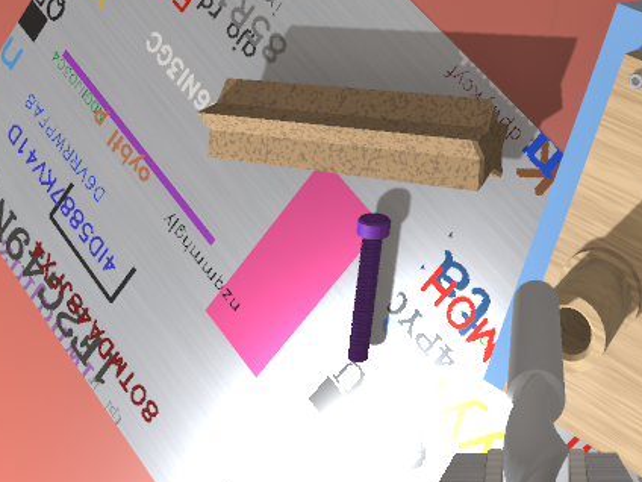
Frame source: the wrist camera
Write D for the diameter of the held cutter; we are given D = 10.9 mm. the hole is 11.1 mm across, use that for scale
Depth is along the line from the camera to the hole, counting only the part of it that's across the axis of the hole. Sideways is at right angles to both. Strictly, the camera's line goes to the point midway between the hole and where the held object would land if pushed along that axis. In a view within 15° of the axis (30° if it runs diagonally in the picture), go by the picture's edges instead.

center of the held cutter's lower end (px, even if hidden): [535, 301]
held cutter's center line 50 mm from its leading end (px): [535, 424]
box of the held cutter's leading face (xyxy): [517, 282, 554, 319]
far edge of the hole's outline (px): [554, 348]
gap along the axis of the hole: 2.9 mm
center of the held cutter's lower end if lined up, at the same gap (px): [564, 338]
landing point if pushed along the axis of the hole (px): [540, 296]
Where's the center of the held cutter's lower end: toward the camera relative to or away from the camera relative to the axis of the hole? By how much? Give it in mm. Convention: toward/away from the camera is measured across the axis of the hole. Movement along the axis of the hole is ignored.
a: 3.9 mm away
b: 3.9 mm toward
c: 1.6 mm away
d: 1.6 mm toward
d
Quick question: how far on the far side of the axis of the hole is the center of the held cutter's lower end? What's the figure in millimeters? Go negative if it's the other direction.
-1.6
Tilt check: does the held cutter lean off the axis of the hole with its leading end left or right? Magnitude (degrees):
left, 17°
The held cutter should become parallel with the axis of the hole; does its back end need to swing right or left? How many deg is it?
left, 17°
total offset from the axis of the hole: 10.4 mm
